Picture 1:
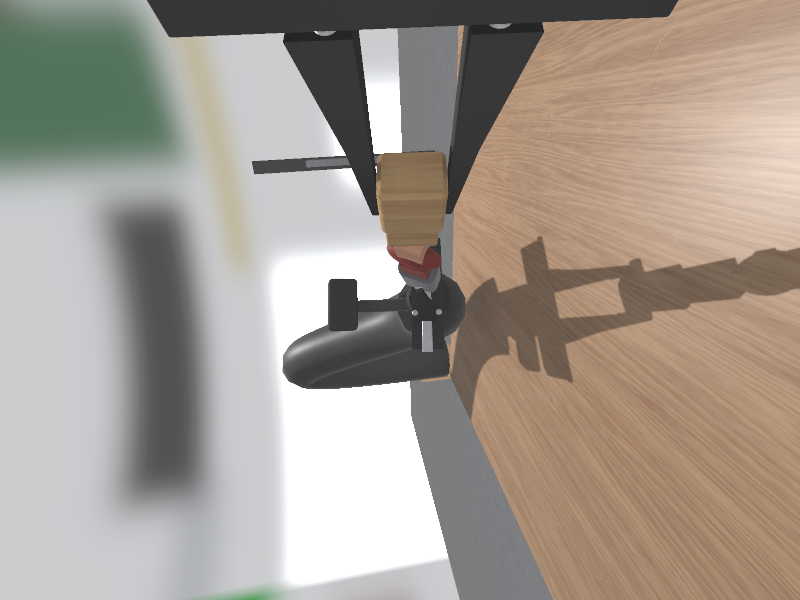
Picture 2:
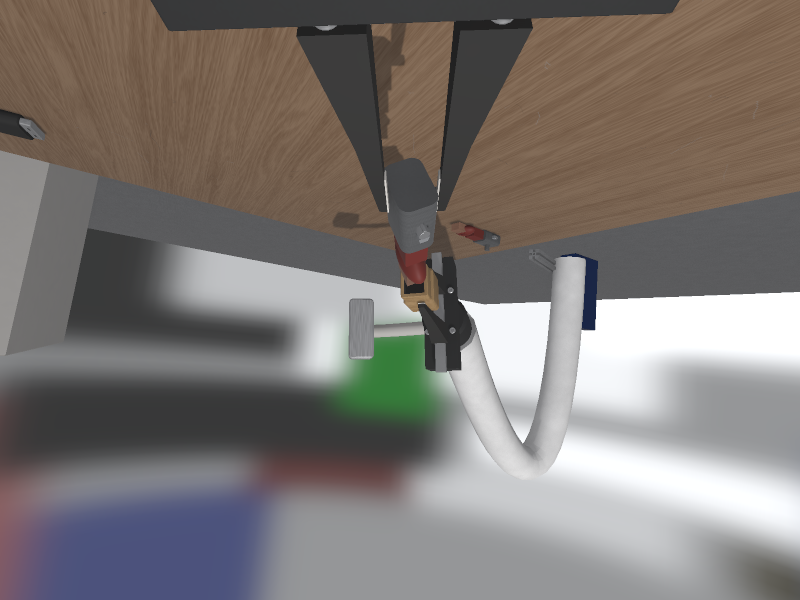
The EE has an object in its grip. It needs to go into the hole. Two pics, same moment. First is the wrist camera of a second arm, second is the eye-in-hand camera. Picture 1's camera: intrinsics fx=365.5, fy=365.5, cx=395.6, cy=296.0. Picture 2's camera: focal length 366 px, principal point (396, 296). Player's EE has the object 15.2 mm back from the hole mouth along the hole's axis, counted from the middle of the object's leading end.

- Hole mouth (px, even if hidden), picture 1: (411, 229)
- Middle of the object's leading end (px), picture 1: (409, 244)
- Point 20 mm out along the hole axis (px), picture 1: (412, 251)
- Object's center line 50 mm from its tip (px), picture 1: (418, 268)
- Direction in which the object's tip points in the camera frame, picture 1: [-0.14, -0.15, -0.98]
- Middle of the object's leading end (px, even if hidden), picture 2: (410, 273)
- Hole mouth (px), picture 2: (413, 280)
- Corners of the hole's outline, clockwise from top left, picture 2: (404, 269), (422, 267), (423, 291), (405, 293)
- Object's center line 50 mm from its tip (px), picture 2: (410, 226)
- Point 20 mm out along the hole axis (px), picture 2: (406, 270)
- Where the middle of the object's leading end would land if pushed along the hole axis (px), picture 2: (416, 281)
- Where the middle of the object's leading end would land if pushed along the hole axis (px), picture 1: (409, 225)
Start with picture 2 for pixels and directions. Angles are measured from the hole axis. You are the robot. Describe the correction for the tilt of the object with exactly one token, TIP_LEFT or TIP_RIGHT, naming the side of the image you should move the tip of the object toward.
TIP_RIGHT
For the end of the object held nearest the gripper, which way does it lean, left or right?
right
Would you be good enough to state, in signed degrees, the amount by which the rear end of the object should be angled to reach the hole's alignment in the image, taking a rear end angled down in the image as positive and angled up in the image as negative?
+6°
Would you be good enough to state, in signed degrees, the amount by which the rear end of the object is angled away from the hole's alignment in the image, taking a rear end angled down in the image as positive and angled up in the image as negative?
-6°
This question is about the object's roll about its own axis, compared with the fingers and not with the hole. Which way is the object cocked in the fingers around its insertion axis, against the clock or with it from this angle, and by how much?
Against the clock, 21°
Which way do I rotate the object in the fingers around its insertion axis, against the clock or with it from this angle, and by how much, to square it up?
With the clock, 21°
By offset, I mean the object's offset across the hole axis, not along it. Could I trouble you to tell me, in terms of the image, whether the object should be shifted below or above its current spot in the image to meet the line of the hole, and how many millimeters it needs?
Above, 0.9 mm
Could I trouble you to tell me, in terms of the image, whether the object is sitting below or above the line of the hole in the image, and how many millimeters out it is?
Below, 0.9 mm
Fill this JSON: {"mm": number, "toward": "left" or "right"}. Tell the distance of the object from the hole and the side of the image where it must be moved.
{"mm": 1.5, "toward": "left"}
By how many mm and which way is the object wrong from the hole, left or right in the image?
1.5 mm right
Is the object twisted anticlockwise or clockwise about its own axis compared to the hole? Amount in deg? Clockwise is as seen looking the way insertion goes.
Anticlockwise, 21°
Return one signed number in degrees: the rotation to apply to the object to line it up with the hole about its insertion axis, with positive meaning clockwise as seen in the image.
21
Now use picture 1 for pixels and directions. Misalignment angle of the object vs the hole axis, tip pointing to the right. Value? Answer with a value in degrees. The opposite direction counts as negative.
-6
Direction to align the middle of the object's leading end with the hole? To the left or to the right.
Right
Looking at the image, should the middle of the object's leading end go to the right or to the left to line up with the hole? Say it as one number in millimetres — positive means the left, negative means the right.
-0.9
